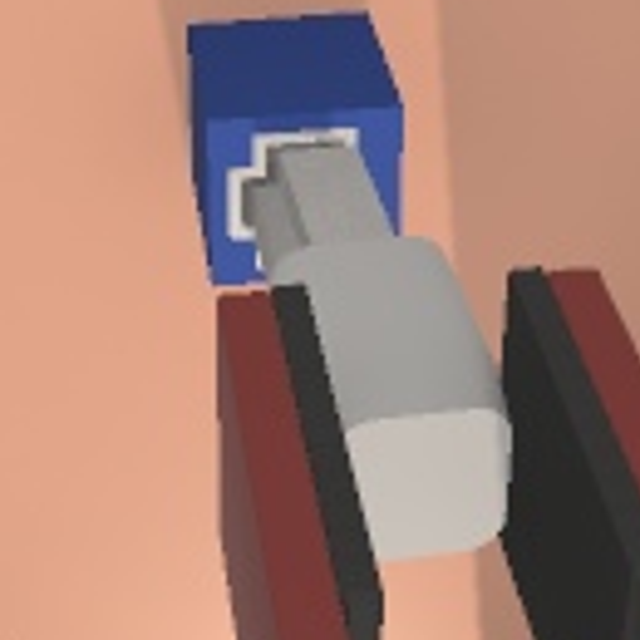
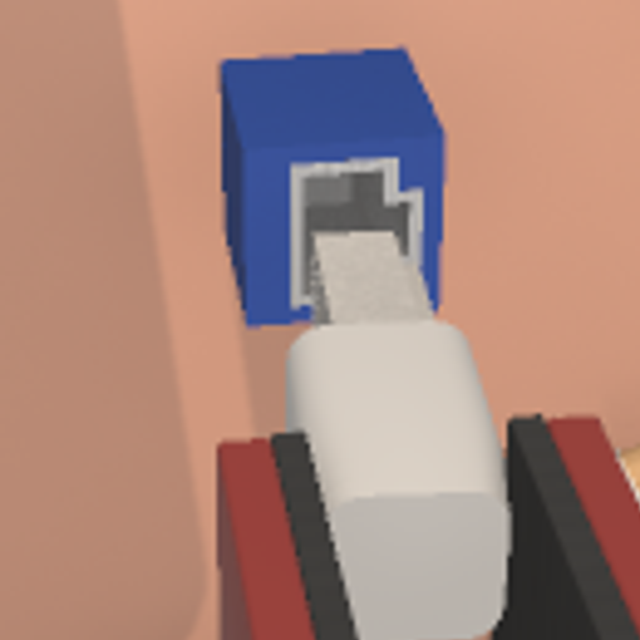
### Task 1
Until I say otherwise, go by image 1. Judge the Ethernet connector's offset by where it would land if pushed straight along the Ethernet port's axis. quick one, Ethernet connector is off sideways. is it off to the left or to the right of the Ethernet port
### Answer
to the right
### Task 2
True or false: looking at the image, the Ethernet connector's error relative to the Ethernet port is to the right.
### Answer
True
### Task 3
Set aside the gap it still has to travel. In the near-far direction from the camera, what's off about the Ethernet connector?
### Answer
It's too near the camera.
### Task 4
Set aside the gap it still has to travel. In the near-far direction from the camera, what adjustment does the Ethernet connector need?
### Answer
Move it farther from the camera.
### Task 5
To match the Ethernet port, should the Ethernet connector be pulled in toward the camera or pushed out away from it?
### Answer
Pushed out
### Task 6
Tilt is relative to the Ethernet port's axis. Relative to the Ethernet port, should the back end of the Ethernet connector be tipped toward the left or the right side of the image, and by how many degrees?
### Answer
Toward the left side, 2.9 degrees
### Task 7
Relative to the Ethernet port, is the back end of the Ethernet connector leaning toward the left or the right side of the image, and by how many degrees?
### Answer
Toward the right side, 2.9 degrees
